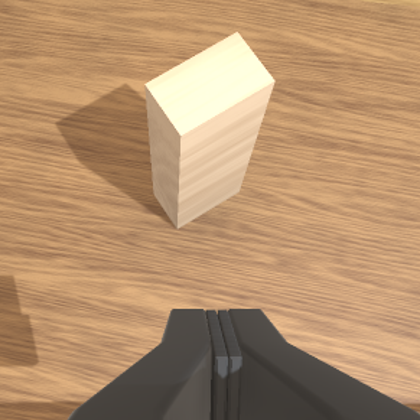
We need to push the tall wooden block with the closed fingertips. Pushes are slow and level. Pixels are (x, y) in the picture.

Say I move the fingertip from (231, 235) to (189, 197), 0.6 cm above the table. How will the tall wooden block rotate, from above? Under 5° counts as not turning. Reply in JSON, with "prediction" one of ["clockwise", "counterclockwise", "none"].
{"prediction": "clockwise"}
